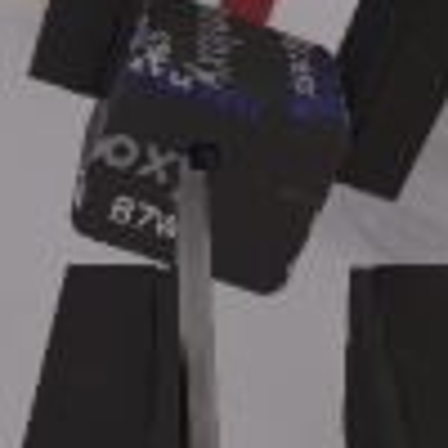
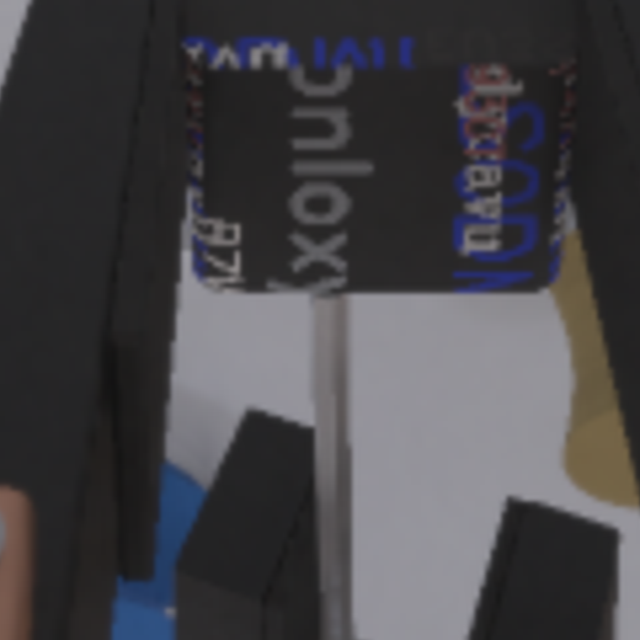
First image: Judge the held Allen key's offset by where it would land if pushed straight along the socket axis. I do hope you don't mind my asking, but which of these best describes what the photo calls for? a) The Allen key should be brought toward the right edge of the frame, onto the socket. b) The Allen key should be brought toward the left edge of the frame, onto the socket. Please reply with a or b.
a

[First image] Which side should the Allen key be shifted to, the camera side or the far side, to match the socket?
The far side, 1.1 mm.

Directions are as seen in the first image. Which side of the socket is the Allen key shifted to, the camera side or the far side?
The camera side, 1.1 mm.

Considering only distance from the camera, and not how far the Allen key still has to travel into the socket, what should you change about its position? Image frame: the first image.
Move it farther from the camera
